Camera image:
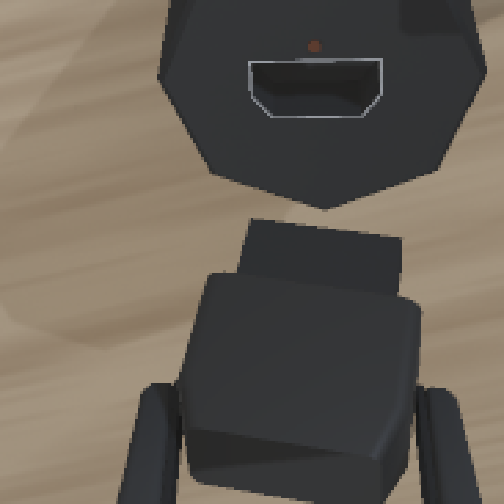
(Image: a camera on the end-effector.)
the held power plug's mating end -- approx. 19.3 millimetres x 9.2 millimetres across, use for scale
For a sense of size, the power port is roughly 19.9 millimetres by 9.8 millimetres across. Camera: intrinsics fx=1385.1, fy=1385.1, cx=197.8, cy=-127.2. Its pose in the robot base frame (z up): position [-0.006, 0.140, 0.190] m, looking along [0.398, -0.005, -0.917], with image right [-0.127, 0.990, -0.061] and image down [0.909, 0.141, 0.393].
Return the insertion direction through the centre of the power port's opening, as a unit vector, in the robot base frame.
[0.00, 0.00, -1.00]
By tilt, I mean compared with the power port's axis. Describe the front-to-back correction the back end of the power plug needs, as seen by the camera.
Leaning toward the camera
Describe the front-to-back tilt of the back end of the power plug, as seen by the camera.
Leaning away from the camera
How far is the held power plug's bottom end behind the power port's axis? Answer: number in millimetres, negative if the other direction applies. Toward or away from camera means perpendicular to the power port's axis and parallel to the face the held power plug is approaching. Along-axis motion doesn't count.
-1.7
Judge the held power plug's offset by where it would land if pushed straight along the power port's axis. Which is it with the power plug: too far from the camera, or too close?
Too close to the camera, 1.7 mm.
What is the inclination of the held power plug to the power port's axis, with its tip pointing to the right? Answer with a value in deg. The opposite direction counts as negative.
+10
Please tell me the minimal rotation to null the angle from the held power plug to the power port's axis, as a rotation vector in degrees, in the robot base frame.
[-8, -11, 0]
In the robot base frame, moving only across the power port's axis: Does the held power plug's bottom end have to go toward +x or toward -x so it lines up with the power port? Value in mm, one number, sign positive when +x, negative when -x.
+1.7
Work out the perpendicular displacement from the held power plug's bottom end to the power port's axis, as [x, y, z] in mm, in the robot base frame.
[1.7, -0.3, 0.0]
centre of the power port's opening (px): [316, 88]
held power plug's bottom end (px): [326, 251]
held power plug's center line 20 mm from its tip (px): [300, 382]
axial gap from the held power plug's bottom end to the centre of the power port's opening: 41.4 mm
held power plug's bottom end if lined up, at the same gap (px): [321, 262]
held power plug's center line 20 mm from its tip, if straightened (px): [330, 364]
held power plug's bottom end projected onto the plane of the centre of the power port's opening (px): [319, 79]
